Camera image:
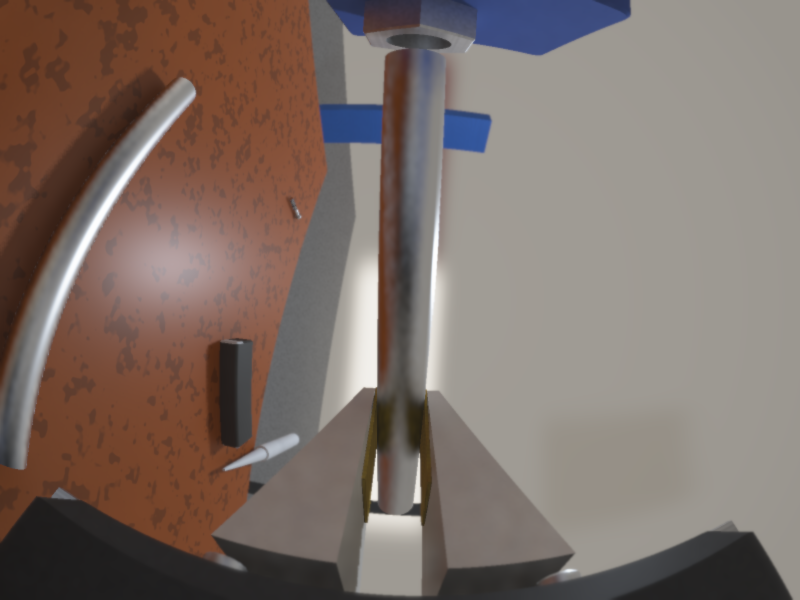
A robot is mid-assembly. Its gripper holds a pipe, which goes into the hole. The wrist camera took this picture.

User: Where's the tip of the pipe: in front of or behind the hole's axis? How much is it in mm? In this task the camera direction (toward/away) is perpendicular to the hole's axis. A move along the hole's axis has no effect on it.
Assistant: in front, 1 mm

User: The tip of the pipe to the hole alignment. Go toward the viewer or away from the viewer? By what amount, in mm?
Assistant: away, 1 mm

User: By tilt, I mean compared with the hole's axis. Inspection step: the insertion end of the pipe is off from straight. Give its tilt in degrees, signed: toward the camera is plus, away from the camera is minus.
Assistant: -9°

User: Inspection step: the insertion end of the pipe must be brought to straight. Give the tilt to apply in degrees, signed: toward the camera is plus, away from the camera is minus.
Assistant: 9°

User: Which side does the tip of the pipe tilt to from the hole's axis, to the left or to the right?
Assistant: left

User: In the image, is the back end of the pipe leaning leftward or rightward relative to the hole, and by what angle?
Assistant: Rightward, 2°
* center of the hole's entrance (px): (418, 42)
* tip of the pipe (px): (415, 59)
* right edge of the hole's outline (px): (451, 45)
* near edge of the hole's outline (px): (419, 34)
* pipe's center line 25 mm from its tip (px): (410, 187)
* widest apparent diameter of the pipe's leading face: 61 px
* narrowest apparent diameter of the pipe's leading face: 20 px
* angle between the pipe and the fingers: 90°
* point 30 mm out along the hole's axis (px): (408, 191)
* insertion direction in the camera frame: [0.06, -0.87, -0.49]
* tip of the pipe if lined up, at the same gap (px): (417, 59)
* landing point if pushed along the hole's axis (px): (416, 41)
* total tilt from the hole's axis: 9°
